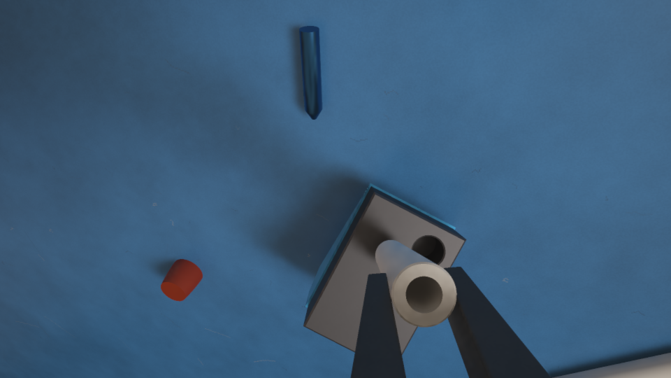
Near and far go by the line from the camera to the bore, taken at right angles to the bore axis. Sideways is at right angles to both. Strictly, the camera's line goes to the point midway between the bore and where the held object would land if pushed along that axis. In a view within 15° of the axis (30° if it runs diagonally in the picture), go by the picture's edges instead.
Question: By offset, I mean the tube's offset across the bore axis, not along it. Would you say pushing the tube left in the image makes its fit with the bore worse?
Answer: Yes

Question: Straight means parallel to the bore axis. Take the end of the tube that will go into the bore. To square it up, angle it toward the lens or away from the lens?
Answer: Toward the lens

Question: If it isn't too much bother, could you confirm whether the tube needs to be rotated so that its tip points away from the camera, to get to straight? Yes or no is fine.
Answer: No

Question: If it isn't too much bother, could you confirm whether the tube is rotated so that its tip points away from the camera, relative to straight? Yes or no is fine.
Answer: Yes
